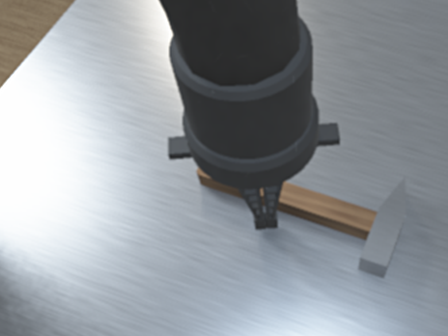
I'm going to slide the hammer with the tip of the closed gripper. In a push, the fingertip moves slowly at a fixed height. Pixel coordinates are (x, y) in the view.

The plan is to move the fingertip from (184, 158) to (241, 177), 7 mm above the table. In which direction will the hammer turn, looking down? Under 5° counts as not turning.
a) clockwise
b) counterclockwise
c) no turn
c
